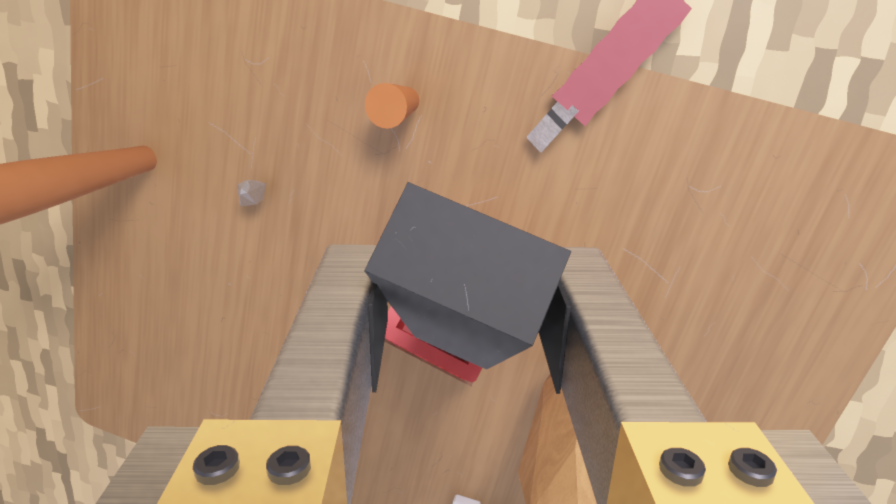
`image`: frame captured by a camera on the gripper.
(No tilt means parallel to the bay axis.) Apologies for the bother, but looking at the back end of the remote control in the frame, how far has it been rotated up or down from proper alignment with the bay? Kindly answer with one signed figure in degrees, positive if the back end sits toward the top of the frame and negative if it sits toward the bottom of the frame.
+4°

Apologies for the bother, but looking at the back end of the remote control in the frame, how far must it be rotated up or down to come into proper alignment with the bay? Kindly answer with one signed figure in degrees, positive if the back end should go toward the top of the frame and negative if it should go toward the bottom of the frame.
-4°

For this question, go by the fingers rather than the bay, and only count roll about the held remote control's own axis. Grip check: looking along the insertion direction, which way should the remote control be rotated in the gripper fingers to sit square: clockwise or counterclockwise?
Counterclockwise

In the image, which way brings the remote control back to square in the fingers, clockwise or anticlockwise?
anticlockwise

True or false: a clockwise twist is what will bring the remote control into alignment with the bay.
True

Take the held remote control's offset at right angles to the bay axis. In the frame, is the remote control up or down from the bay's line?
It's down from the line in the frame.

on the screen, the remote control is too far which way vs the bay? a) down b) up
a

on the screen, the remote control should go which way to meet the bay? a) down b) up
b

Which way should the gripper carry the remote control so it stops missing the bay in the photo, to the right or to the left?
It should carry it to the left.

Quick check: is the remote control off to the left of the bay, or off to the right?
It's off to the right.
